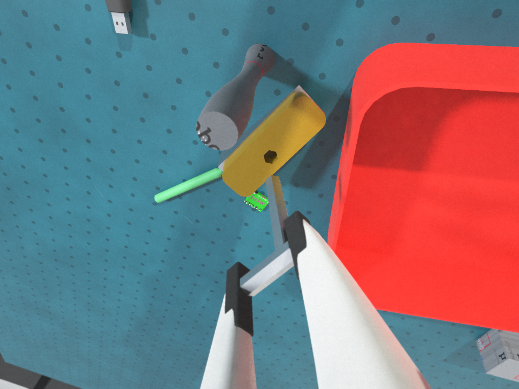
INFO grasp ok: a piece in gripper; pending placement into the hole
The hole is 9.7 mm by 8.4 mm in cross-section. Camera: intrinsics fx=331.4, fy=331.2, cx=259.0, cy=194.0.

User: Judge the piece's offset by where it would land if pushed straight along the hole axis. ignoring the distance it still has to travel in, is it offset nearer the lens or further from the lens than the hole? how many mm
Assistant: further from the lens, 4.4 mm
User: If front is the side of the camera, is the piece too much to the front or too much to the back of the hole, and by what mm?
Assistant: Too much to the back, 4.4 mm.
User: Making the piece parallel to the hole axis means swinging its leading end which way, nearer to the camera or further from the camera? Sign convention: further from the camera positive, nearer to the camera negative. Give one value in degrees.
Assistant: 4
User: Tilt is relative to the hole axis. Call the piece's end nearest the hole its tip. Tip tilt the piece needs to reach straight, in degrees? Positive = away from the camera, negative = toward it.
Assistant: +4°
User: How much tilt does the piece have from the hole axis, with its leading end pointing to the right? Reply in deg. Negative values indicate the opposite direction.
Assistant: 1
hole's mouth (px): [270, 157]
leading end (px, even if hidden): [273, 181]
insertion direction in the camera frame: [-0.05, -0.43, 0.90]
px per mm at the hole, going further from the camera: 1.5
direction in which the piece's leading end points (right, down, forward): [-0.05, -0.49, 0.87]
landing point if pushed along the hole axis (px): [269, 164]
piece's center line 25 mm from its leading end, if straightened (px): [277, 201]
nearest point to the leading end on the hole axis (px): [274, 173]
